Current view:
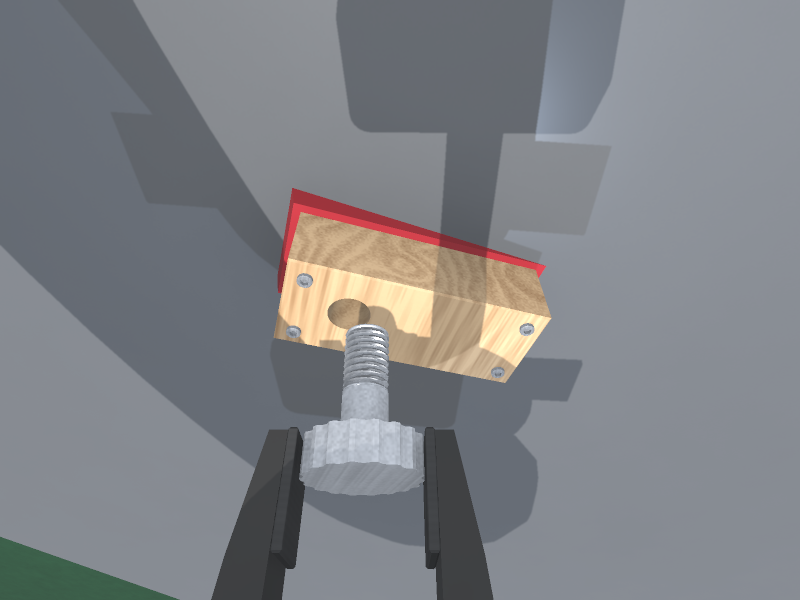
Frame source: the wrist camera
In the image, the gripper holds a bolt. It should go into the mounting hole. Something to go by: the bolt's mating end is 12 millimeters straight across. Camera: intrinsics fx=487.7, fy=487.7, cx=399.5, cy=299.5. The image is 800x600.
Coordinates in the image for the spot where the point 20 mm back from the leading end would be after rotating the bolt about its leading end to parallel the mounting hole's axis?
(363, 393)
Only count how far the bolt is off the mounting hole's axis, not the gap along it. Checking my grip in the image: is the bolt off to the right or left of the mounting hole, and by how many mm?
Right, 5.7 mm
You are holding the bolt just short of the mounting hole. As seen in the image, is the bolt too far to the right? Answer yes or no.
Yes
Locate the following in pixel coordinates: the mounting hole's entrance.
(349, 314)
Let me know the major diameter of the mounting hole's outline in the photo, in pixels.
43
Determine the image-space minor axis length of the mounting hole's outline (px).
31
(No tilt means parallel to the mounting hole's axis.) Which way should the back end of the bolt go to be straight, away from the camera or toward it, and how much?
Toward the camera, 13 degrees.
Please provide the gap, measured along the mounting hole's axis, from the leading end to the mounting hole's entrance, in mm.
10.0
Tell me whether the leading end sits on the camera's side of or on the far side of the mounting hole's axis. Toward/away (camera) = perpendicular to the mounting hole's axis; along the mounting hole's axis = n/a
camera's side
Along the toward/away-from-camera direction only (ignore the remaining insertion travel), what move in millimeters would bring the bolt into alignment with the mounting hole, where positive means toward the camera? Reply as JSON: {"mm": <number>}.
{"mm": -2.9}
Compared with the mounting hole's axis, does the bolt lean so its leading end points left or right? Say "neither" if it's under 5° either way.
neither
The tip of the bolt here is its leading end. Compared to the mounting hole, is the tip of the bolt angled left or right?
Left.
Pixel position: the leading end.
(367, 334)
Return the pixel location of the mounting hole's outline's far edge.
(347, 329)
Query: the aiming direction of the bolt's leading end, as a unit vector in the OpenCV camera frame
[-0.01, -0.82, 0.57]
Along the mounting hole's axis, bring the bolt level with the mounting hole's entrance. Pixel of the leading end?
(369, 309)
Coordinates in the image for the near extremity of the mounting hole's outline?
(350, 298)
